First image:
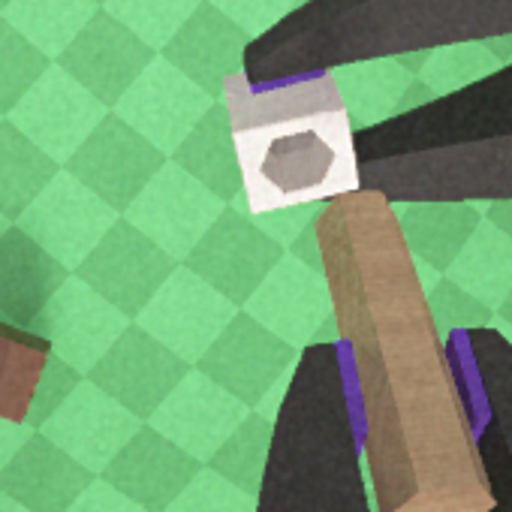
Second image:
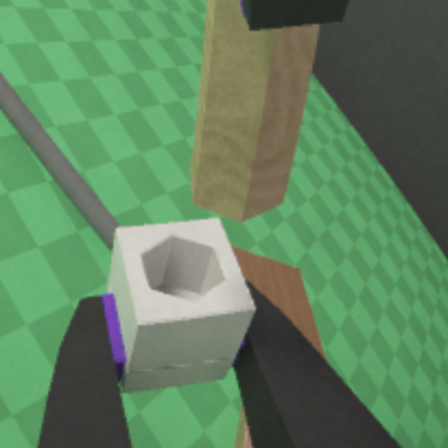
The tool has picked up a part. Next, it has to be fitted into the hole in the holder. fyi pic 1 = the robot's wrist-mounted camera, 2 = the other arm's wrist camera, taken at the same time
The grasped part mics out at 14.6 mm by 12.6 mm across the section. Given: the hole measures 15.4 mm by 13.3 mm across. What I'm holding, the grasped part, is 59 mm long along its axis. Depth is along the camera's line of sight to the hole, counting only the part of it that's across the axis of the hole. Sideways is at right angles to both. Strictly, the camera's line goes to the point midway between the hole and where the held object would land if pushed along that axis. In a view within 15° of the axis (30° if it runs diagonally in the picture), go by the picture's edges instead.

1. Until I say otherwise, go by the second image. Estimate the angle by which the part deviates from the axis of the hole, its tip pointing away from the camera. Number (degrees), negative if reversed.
0

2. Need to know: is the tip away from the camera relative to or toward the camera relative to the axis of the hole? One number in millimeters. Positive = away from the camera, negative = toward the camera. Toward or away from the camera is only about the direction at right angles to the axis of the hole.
-5

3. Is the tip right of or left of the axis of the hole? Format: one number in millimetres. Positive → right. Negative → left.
5

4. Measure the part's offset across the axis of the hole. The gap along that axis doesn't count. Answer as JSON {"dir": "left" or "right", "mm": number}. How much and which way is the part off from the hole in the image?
{"dir": "right", "mm": 5}

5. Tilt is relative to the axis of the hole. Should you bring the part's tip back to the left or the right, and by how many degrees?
The left, 3°

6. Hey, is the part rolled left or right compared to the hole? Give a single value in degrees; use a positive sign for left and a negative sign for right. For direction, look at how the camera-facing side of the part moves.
13

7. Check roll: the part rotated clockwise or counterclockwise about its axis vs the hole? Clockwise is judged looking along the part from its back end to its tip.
Clockwise
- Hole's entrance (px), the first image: [298, 162]
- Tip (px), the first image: [356, 220]
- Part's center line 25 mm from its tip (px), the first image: [386, 325]
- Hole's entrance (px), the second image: [183, 266]
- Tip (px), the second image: [235, 187]
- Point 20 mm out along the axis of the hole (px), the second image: [203, 180]
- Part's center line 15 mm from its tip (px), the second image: [250, 97]
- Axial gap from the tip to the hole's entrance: 24 mm
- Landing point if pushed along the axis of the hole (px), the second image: [204, 294]
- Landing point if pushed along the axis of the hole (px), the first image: [329, 146]

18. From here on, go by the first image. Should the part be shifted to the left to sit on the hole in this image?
Yes

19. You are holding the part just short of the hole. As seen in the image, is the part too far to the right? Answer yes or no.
Yes
